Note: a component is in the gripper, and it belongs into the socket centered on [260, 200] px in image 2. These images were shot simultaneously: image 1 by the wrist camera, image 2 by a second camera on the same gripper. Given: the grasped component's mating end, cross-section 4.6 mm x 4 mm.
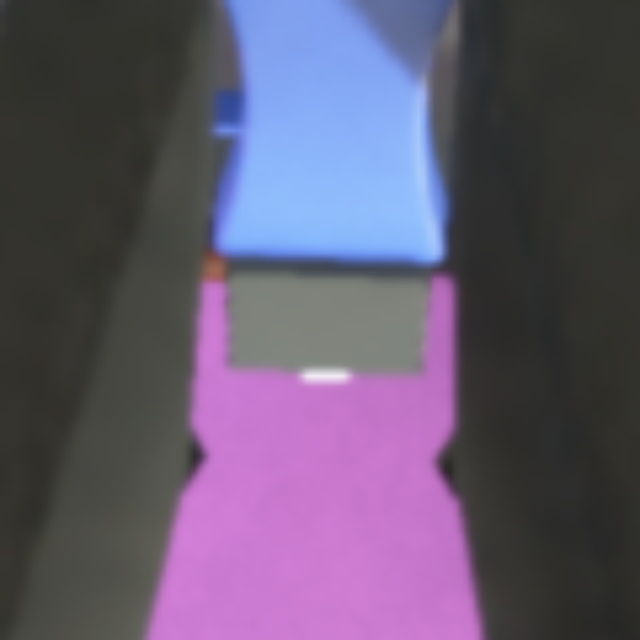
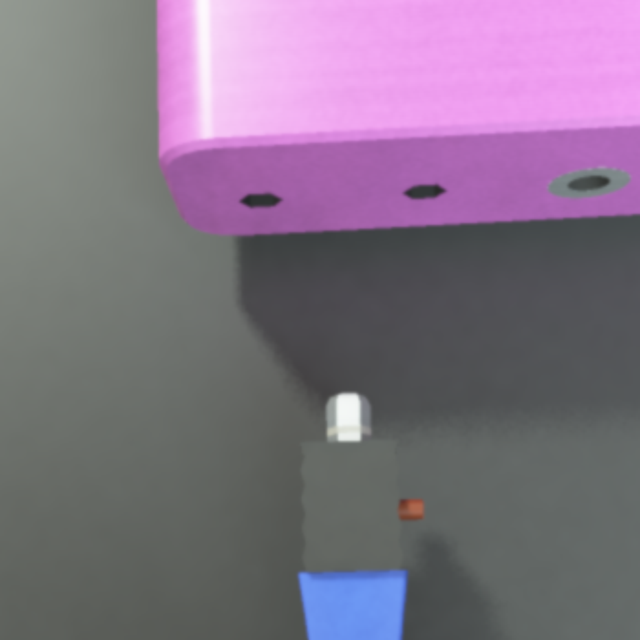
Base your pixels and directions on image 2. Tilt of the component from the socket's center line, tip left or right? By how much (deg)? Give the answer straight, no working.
1° right
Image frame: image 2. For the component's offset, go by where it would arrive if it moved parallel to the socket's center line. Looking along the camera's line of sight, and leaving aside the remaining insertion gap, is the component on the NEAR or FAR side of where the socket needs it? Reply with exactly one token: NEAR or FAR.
NEAR
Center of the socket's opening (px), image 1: (475, 463)
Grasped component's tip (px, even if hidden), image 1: (325, 347)
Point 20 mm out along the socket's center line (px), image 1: (485, 345)
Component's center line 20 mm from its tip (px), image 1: (330, 206)
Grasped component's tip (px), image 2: (347, 397)
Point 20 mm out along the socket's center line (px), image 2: (267, 374)
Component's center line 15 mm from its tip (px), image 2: (352, 540)
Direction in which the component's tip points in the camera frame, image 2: [-0.03, -0.97, 0.25]
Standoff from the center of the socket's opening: 23 mm
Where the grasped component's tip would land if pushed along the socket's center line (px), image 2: (336, 191)
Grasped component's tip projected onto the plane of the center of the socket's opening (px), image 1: (330, 485)
